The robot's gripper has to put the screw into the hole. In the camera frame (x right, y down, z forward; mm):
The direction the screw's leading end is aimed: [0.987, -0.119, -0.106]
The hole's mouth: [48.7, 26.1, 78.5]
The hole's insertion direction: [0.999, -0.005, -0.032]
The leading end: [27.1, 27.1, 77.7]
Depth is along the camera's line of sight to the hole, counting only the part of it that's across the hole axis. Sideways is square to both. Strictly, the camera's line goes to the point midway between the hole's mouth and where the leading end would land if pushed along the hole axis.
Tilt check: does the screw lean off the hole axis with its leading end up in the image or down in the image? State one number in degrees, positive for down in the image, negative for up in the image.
-5

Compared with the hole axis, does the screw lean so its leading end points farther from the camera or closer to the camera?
Closer

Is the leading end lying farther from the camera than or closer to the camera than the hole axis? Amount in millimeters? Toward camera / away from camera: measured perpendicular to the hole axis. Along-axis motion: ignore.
Closer, 1.2 mm

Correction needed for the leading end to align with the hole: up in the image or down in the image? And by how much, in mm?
Up, 1.4 mm
